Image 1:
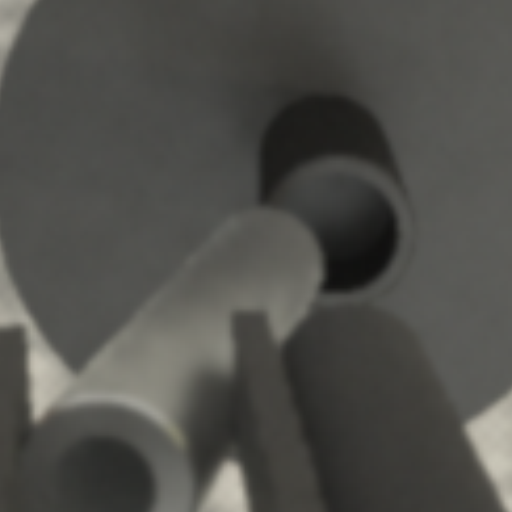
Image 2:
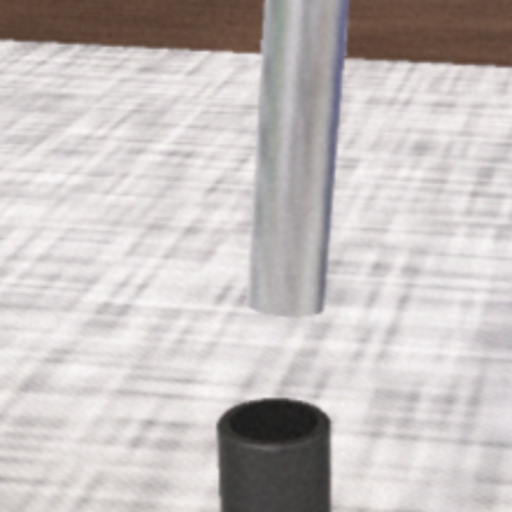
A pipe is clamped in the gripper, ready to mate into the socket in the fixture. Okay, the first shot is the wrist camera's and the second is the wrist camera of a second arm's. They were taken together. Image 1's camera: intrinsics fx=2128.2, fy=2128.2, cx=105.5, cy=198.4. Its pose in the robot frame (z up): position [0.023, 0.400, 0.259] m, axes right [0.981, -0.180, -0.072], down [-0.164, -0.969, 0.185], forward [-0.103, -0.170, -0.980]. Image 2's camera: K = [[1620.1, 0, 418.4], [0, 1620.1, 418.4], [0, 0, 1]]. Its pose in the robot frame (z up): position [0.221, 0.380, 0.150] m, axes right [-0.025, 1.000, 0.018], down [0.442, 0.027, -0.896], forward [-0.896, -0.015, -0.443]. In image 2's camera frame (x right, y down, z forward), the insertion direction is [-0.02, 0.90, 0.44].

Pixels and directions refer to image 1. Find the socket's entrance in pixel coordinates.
(337, 234)

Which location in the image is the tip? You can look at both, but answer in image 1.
(263, 265)

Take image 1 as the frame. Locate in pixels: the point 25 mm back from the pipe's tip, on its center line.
(229, 313)

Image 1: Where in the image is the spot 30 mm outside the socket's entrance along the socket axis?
(349, 305)

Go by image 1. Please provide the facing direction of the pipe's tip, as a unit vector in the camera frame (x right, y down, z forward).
[0.18, -0.13, 0.97]

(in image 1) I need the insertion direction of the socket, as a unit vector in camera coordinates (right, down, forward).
[0.07, -0.19, 0.98]

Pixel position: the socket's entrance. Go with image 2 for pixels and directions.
(273, 421)

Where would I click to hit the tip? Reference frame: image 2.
(285, 305)

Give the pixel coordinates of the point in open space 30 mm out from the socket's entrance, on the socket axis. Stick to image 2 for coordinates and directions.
(268, 213)

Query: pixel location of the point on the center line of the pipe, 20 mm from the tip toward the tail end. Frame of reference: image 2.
(295, 161)

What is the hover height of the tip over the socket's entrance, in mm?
14.2

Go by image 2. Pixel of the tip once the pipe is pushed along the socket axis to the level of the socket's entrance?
(287, 398)

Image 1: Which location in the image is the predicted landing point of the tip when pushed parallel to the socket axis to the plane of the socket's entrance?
(263, 234)

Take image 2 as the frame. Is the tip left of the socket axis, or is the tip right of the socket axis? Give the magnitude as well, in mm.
1.9 mm right

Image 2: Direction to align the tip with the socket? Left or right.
left

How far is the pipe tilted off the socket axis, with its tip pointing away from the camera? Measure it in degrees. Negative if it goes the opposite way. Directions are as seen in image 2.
-5.3

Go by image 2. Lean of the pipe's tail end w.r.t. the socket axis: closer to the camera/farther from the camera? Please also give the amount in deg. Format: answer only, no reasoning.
5.3° farther

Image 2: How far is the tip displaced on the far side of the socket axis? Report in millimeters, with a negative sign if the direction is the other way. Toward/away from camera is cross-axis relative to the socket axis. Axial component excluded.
+7.0

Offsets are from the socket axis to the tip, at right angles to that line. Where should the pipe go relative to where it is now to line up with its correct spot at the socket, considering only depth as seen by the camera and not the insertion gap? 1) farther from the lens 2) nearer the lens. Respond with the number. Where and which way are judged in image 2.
2

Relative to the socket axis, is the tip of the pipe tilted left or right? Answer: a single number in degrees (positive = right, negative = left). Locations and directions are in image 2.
-5.0
